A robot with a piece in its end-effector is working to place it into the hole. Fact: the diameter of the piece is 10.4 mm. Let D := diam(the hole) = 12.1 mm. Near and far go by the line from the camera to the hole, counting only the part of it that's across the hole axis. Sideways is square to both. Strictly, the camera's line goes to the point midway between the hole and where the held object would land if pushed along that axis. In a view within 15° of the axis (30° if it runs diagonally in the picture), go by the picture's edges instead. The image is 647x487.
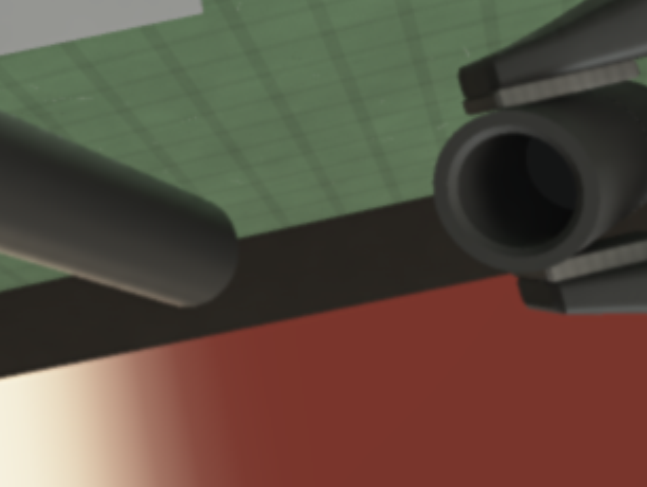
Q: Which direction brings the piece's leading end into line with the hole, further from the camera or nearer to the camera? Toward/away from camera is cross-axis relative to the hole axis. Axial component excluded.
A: nearer
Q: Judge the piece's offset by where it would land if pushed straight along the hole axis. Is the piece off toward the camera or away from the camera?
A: away from the camera
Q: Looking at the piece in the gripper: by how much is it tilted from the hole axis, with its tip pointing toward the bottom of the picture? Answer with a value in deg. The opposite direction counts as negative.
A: 16
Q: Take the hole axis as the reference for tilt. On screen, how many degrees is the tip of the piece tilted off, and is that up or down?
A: 16°, down
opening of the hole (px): (514, 191)
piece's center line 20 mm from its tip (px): (97, 217)
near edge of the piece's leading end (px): (229, 239)
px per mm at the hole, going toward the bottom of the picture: 10.0
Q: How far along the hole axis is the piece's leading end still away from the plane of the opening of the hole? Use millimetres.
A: Hard to tell when looking along the axis: probably 23 to 42 mm. A look from the side would settle it.
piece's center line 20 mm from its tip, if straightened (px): (101, 285)
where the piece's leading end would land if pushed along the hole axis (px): (299, 215)
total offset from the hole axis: 23.6 mm
